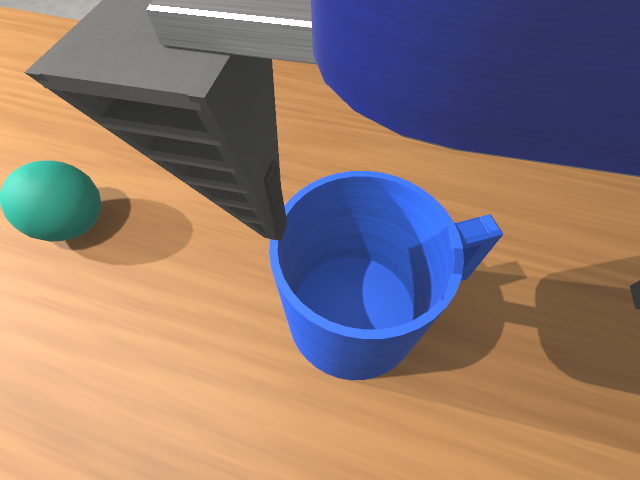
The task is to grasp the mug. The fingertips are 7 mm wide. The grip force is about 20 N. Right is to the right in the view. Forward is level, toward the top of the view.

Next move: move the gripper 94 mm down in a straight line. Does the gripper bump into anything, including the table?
Yes
